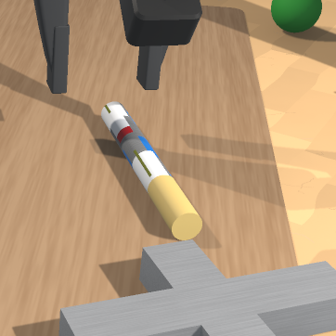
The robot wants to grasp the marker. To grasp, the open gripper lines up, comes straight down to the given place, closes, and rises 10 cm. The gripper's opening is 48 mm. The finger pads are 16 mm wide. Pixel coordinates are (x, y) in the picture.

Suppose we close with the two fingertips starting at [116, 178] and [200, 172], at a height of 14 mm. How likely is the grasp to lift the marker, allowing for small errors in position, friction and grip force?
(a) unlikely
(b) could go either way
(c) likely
b
